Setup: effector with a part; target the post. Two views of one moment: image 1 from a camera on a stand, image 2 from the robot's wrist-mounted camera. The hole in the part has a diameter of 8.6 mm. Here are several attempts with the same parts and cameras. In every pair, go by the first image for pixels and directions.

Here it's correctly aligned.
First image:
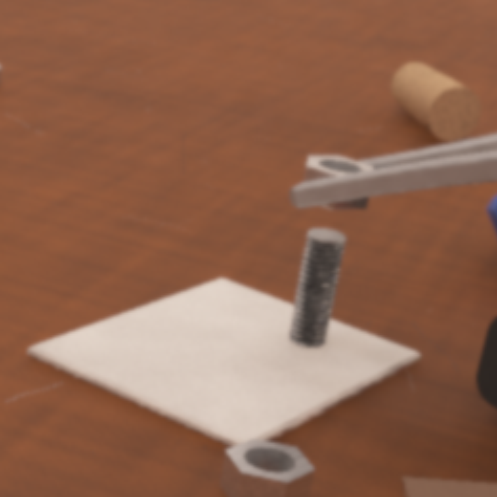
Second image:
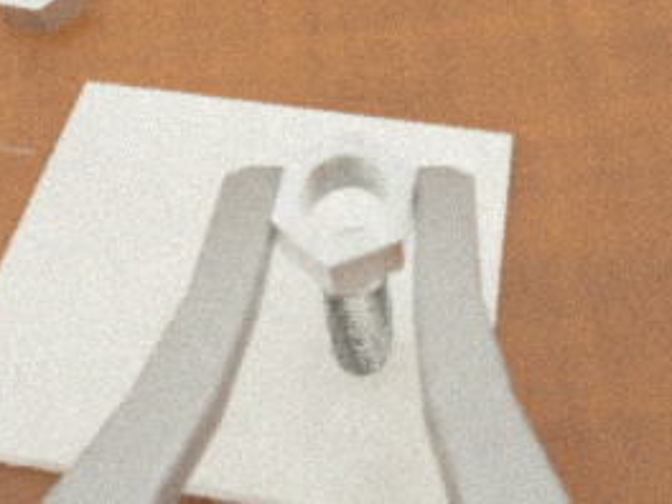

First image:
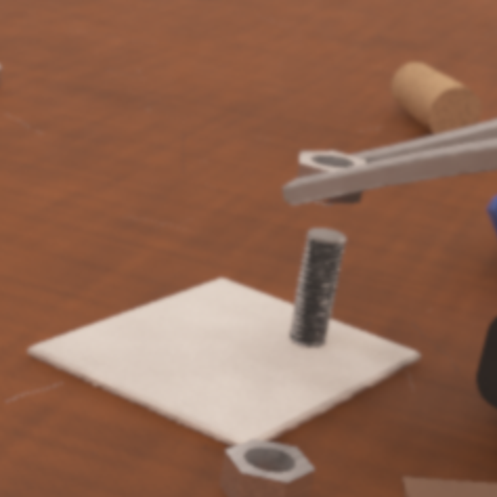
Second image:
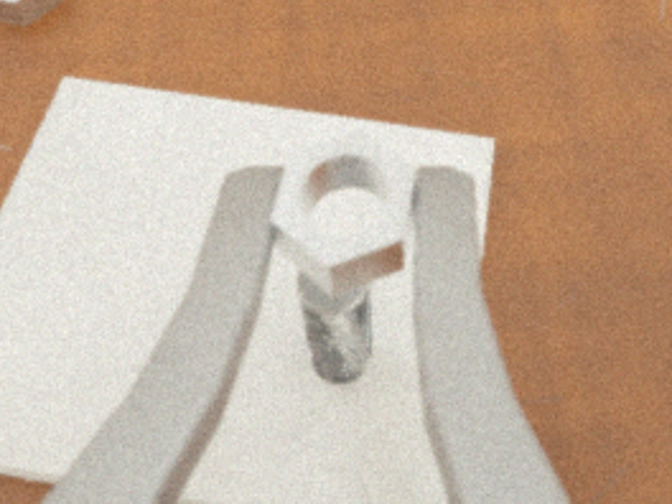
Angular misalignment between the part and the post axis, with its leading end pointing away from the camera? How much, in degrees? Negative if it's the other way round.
1
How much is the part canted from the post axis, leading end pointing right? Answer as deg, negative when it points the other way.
3
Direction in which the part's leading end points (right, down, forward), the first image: [-0.08, 0.89, 0.44]

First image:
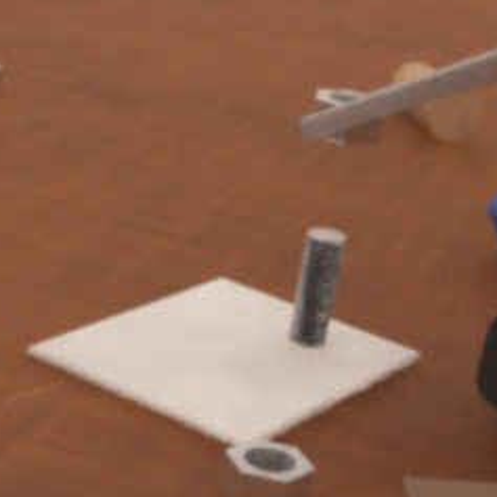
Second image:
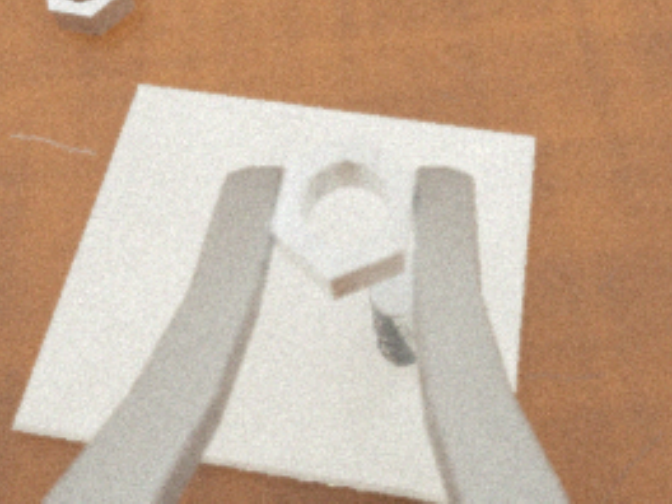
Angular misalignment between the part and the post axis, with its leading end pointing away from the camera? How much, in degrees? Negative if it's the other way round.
0
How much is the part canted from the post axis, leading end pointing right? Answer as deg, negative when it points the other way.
0
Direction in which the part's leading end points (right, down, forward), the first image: [-0.13, 0.89, 0.43]
